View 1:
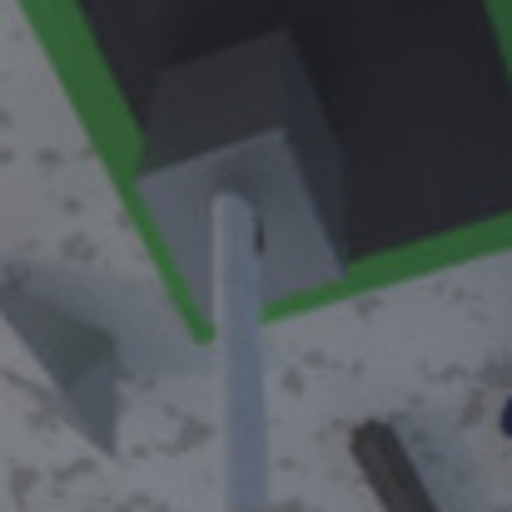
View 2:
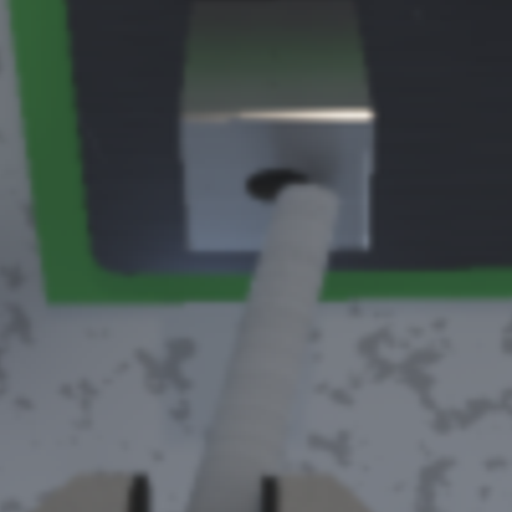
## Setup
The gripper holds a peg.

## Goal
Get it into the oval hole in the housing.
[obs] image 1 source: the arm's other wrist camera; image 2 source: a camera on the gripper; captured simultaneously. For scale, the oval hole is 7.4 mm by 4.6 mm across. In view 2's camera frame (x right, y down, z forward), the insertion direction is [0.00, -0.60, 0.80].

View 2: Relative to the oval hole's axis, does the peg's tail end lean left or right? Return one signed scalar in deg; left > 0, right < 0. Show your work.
Tip at (308, 200)
30 mm back along its center line: (265, 367)
If it were straight, that would be at (318, 368)
The difference has a component of 53.2 px left
At about 10.52 px/mm, that's 53.2 / 10.52 = 5.1 mm
Its tail end leans asin(5.1 / 30) = 10° that way, so its tip points right
So: +10
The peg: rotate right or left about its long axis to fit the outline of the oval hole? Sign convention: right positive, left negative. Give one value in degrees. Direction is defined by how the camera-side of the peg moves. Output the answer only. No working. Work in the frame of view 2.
-1
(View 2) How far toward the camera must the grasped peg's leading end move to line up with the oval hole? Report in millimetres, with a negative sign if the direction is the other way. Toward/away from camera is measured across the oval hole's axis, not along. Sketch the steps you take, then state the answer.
View 2: tip at (308, 200), oval hole at (277, 185)
View 1: tip at (234, 215), oval hole at (242, 231)
Let g be the gap along the axis, d the offset away from view 2's camera, and s the offset to the right in view 2
s ≈ 3.5 mm
In view 2 it looks 1.7 mm out along the axis: 0.52 g + 0.85 d - 0.02 s = 1.7
In view 1 it looks -1.7 mm out along the axis: 0.5 g - 0.41 d - 0.76 s = -1.7
Solving: g = 2.4 mm, d = 0.6 mm
So: +0.6
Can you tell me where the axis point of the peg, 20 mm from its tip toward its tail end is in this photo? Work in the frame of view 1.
(238, 336)
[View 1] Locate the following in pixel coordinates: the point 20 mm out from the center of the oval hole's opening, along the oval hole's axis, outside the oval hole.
(234, 328)
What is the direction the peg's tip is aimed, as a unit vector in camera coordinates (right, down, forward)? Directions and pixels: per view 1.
[-0.06, -0.71, 0.70]
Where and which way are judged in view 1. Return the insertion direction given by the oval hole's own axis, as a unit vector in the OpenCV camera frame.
[0.00, -0.60, 0.80]
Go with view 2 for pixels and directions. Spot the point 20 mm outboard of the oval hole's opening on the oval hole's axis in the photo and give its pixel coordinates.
(279, 288)
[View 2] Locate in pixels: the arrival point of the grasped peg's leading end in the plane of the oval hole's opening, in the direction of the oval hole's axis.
(307, 189)
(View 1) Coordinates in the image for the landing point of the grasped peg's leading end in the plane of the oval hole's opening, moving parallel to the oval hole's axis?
(235, 205)
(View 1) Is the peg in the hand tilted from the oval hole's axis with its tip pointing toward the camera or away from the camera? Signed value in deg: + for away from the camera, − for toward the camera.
-9
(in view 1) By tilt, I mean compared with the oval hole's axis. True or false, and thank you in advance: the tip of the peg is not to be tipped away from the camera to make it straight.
False
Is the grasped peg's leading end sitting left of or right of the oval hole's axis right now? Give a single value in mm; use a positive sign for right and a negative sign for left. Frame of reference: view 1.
-1.1
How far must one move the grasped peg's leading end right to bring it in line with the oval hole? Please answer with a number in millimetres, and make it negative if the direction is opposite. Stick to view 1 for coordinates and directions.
+1.1
